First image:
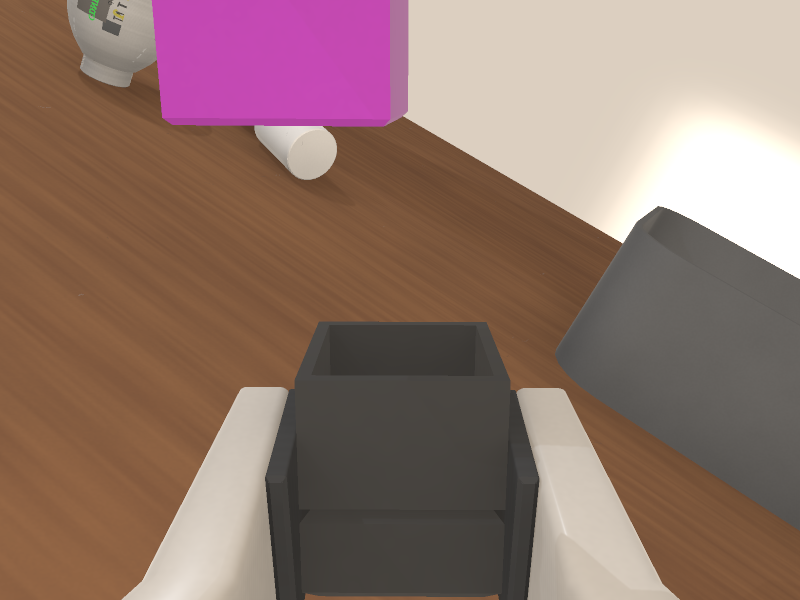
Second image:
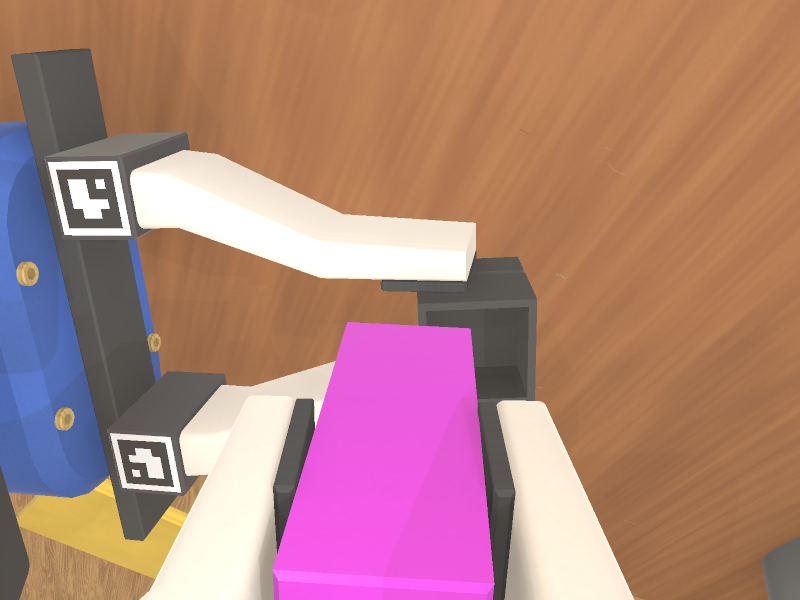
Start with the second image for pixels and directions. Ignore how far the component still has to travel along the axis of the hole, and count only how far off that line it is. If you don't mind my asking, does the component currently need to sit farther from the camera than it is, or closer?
farther
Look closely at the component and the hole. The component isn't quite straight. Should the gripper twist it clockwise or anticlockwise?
anticlockwise
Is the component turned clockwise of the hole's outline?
Yes.
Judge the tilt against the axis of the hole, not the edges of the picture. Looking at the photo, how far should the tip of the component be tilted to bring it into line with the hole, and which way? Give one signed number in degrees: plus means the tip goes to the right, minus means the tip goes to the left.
-3°
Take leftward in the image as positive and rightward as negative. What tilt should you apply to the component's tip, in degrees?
3°
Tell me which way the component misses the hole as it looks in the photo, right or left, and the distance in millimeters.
Left, 12.6 millimeters
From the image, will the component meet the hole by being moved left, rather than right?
No
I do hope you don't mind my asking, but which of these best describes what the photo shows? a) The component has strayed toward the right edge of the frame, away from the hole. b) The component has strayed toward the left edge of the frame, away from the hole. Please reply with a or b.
b
